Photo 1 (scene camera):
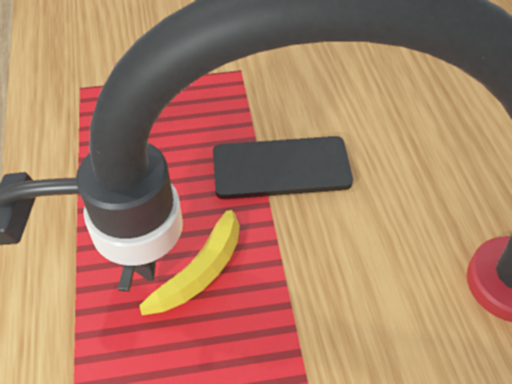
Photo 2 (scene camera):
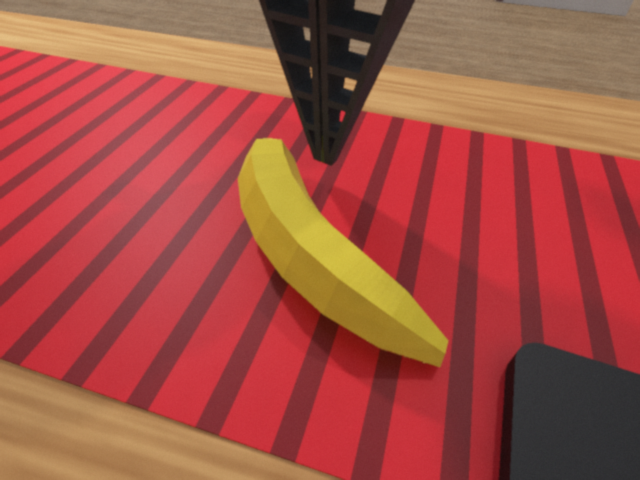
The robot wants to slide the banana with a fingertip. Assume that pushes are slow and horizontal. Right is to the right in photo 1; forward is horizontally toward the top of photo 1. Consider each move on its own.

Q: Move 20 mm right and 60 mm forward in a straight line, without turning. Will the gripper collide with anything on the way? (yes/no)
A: no

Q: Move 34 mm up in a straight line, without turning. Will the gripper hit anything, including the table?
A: No

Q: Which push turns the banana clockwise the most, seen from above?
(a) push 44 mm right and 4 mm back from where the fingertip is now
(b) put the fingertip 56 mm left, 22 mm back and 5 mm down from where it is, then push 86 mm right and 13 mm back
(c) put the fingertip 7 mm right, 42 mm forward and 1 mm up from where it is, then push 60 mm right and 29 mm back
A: (c)
